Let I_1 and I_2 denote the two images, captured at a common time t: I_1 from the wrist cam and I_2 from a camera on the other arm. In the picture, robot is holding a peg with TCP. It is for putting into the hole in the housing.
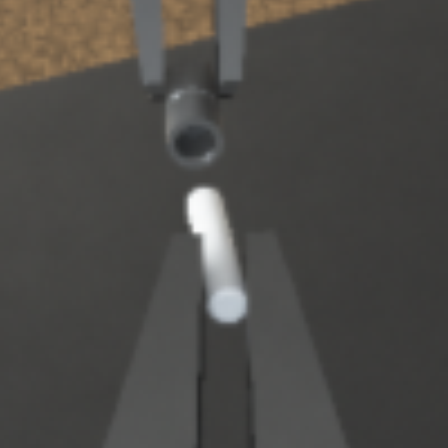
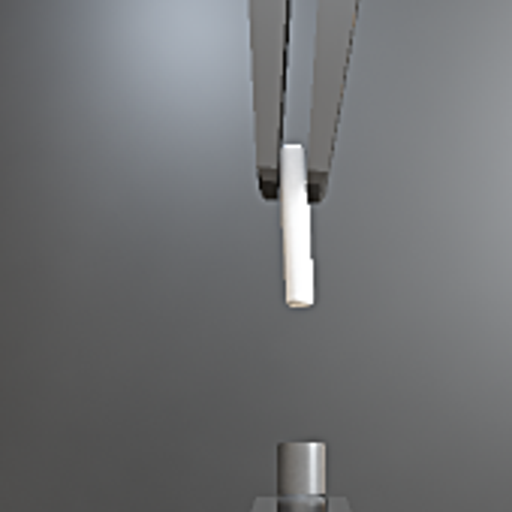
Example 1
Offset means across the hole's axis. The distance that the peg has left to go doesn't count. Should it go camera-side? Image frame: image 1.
No.

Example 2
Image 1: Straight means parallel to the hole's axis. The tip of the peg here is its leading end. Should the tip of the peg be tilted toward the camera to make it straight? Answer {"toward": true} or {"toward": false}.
{"toward": true}

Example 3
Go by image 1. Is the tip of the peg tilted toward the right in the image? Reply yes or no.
no

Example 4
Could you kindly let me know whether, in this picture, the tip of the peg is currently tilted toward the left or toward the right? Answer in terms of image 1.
The tip is tilted toward the left.
